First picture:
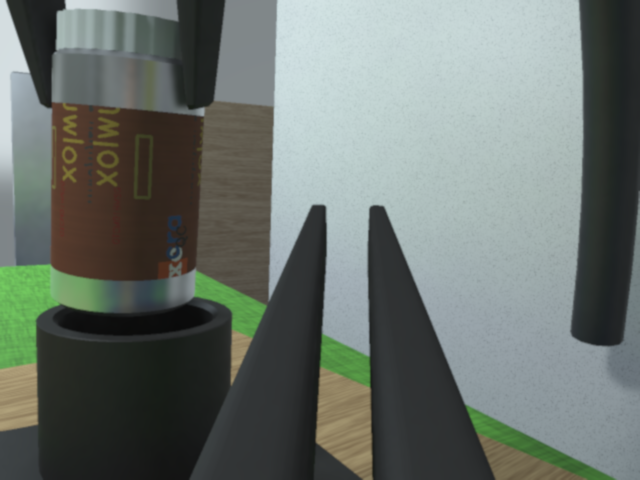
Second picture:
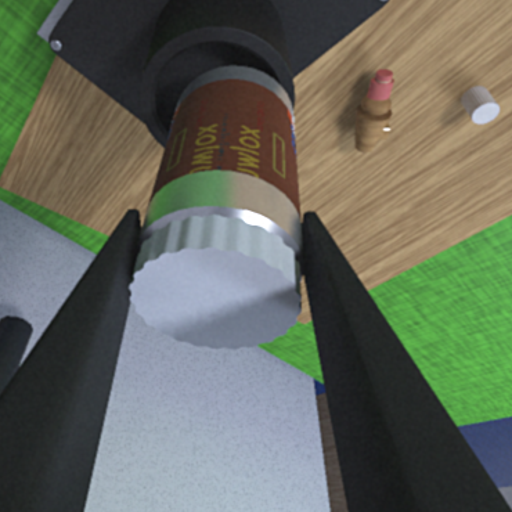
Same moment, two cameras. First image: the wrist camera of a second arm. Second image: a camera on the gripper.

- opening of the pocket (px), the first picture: (138, 313)
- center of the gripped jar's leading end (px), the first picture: (125, 296)
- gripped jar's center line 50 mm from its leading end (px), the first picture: (129, 167)
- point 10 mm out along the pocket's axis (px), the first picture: (138, 287)
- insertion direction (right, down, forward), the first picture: [-0.04, 0.99, 0.12]
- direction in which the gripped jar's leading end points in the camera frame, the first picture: [-0.09, 0.98, 0.18]
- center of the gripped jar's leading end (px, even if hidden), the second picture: (233, 120)
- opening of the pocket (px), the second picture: (215, 106)
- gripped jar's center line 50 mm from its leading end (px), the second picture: (226, 192)
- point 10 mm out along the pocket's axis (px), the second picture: (215, 119)
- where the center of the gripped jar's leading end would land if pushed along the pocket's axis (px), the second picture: (233, 114)
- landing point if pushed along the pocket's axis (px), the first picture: (125, 308)
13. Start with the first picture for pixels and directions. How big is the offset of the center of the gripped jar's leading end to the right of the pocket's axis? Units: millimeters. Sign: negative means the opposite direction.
-5.0
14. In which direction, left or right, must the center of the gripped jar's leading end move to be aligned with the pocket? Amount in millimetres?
right, 5.0 mm
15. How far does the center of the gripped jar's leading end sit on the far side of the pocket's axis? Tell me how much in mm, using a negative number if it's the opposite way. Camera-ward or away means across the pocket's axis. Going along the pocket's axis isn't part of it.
7.8
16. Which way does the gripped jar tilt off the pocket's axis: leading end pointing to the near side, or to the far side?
far side
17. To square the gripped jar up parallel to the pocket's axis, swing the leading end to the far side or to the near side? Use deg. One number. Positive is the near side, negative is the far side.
4.2
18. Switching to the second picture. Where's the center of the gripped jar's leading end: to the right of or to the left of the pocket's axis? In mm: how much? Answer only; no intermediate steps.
right, 8.2 mm
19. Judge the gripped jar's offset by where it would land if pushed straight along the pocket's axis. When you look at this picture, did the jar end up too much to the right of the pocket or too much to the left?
right
